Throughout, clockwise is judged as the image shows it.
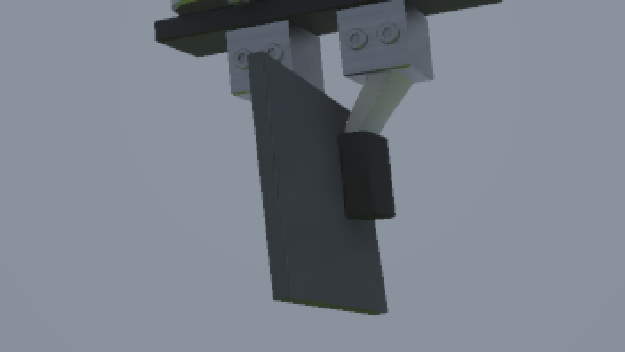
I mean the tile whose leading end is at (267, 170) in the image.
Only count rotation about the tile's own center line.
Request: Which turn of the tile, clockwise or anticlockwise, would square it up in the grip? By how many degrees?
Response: 4° clockwise
